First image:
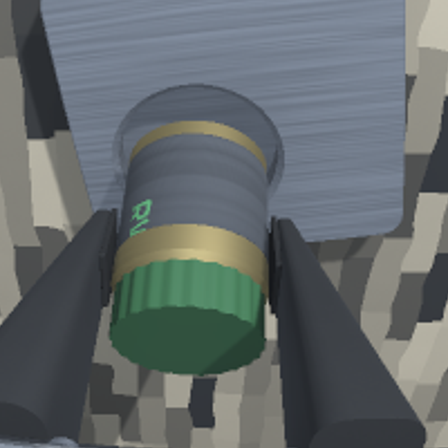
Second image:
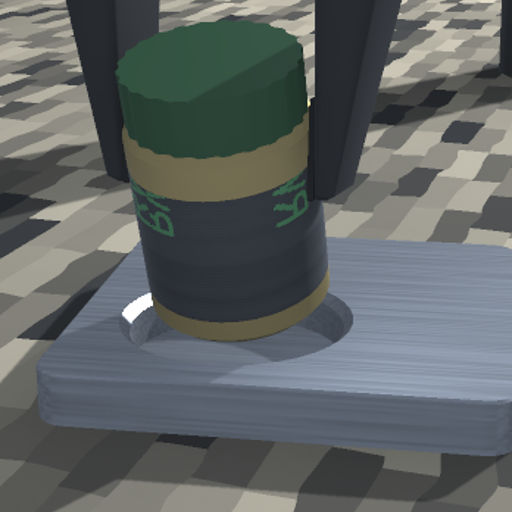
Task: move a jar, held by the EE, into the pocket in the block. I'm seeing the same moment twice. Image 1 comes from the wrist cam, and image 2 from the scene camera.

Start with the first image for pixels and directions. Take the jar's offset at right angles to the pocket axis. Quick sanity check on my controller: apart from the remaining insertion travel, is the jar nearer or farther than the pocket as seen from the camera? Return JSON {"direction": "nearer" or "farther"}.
{"direction": "nearer"}
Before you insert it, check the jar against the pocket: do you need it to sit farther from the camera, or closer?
Farther
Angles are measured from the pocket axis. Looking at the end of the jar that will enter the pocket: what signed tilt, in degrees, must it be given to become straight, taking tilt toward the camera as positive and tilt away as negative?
-16°
